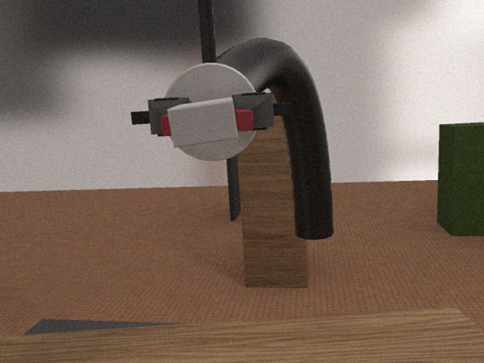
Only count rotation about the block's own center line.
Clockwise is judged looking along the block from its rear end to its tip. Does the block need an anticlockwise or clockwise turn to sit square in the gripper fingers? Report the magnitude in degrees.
Anticlockwise, 5°
